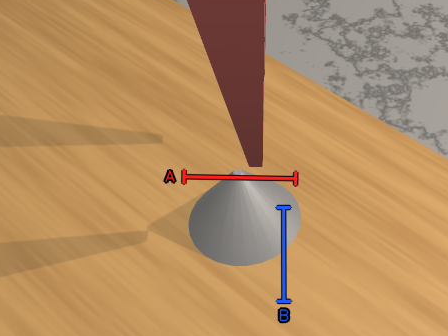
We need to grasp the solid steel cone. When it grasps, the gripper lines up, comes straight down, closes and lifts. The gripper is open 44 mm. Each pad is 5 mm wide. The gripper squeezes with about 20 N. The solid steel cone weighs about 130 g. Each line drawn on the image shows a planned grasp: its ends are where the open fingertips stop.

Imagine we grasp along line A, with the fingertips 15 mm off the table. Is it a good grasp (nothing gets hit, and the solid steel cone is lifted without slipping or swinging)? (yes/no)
no
